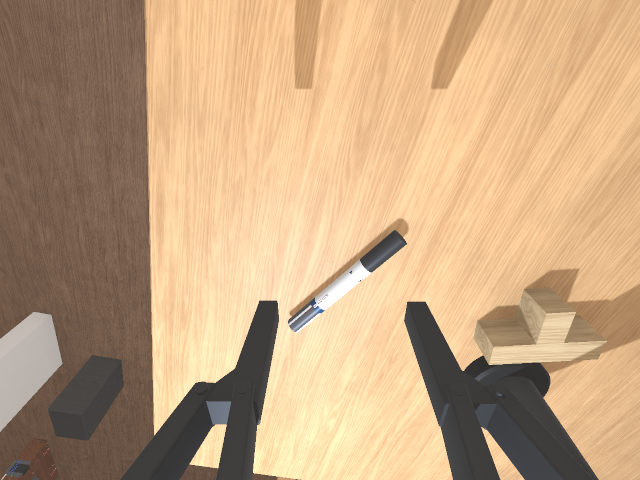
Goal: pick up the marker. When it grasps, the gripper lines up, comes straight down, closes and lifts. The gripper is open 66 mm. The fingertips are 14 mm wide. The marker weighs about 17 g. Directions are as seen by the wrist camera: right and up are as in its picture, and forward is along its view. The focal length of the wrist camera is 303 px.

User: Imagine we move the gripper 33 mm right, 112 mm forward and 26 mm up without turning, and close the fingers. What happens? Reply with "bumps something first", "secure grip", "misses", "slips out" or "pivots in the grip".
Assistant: secure grip

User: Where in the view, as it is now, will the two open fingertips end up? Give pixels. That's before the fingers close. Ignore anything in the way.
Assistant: [332, 252] and [407, 253]
